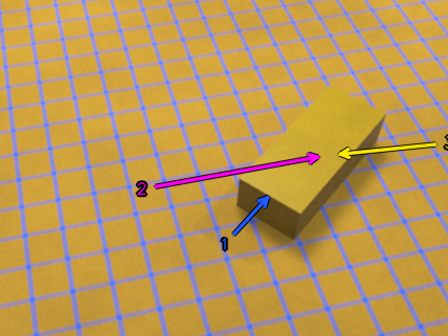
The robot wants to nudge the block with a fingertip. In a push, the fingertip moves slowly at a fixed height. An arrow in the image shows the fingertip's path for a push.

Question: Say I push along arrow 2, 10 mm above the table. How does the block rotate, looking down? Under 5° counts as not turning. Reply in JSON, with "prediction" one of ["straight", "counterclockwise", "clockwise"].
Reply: {"prediction": "counterclockwise"}
